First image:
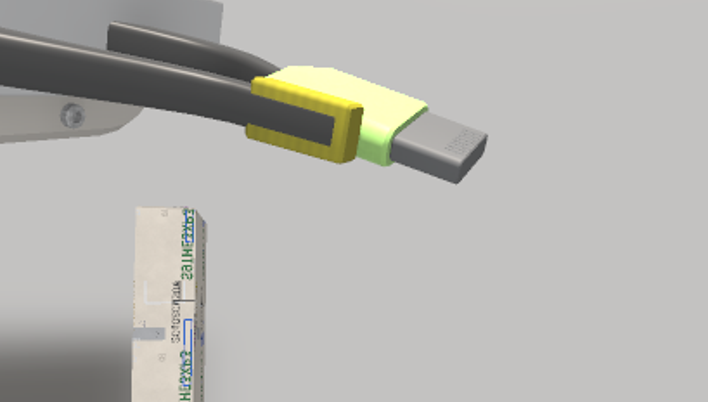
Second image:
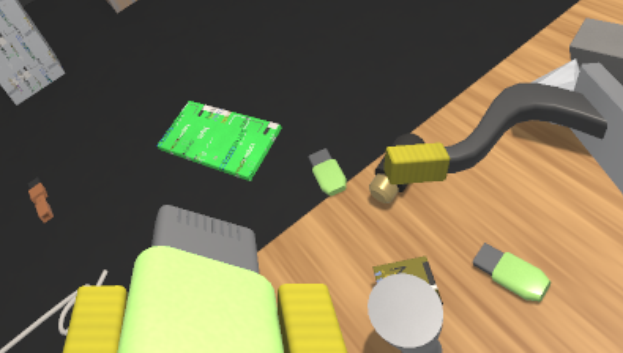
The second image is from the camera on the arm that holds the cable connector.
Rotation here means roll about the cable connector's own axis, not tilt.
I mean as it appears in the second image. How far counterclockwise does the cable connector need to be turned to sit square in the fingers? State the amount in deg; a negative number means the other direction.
18
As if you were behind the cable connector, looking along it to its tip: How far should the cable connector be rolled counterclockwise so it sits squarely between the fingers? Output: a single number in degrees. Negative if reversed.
18
